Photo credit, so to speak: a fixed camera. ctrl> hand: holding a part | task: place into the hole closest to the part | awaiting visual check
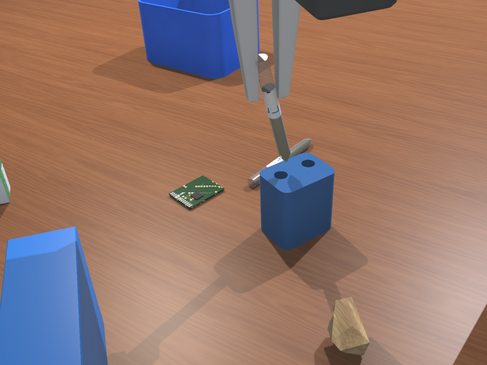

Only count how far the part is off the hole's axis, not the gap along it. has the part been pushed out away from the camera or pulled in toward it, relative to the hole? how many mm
pushed out away from the camera, 4.8 mm
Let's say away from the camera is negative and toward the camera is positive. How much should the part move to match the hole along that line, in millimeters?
+4.8 mm
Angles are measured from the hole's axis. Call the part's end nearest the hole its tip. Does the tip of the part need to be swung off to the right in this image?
No.
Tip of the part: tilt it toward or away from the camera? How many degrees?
Toward, 14°
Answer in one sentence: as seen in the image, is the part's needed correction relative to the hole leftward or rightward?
Its needed correction is leftward.
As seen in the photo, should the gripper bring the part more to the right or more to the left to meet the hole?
It should bring it more to the left.
